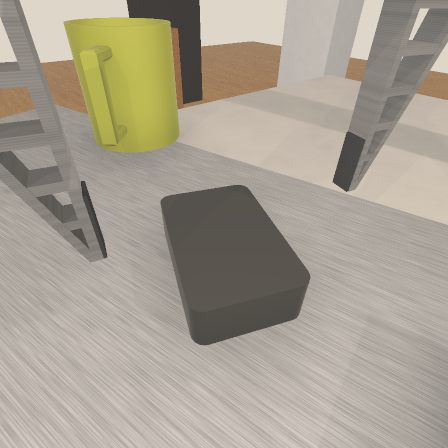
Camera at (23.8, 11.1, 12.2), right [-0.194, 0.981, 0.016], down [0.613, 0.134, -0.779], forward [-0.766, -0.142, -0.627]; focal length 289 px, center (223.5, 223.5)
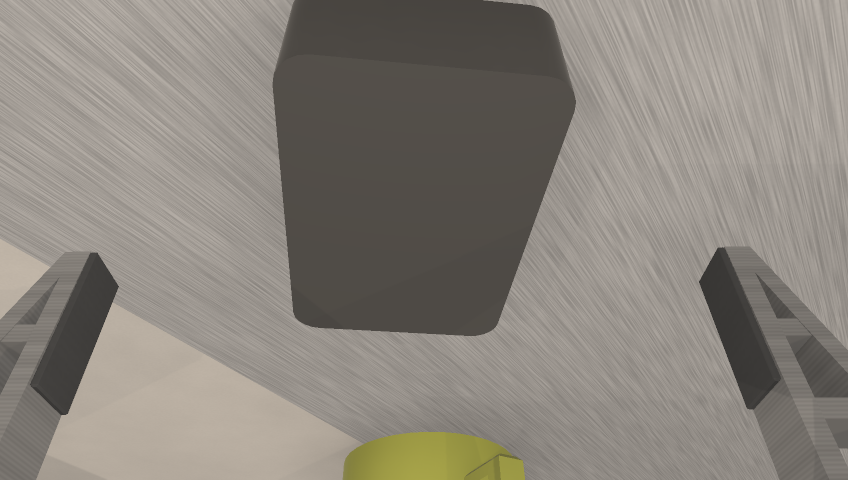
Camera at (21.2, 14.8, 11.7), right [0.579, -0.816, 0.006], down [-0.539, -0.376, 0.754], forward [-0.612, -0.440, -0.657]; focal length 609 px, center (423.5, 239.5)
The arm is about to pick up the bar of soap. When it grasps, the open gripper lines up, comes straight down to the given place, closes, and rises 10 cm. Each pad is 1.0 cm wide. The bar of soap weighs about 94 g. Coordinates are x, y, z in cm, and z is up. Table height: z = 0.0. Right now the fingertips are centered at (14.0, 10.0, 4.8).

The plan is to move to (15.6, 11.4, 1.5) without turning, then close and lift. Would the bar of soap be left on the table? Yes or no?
No
